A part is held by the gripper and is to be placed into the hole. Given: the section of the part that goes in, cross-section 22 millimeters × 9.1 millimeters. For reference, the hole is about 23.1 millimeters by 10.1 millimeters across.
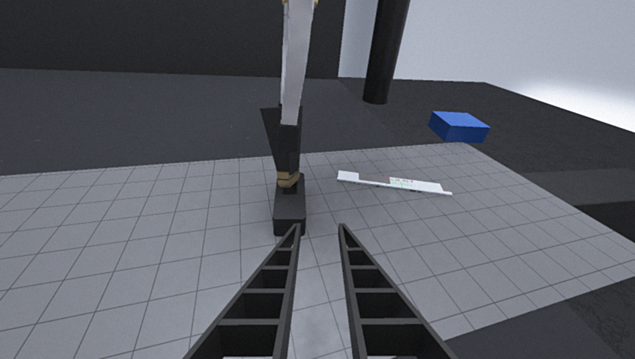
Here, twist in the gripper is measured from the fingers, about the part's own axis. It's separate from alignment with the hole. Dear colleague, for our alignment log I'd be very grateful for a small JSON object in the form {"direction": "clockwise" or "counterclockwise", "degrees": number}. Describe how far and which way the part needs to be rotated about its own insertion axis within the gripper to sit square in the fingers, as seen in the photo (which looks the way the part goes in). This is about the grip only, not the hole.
{"direction": "counterclockwise", "degrees": 24.7}
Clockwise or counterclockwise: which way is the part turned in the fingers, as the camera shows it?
clockwise
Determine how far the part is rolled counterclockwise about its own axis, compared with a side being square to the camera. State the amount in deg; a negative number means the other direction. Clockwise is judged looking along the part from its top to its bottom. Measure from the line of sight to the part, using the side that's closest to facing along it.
-25.5
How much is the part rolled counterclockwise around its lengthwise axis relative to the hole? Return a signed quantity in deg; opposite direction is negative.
-21.6
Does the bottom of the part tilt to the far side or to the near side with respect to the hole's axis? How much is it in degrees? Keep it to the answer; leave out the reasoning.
16.7 degrees to the near side
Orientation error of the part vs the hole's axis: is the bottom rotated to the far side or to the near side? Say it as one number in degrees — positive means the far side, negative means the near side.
-16.7
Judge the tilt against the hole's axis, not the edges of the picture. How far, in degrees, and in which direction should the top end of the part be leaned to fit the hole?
5.2° to the right
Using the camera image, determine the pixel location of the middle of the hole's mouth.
x=290, y=185
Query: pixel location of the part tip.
x=289, y=183
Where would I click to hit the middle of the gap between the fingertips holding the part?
x=286, y=135
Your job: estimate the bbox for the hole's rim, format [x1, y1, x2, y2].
[283, 176, 296, 193]
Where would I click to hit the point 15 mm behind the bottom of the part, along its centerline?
x=287, y=164
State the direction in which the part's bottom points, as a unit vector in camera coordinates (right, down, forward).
[0.05, 0.95, 0.30]
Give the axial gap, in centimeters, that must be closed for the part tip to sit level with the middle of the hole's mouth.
0.41 cm
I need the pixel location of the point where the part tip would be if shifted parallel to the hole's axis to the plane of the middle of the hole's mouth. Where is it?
x=289, y=187
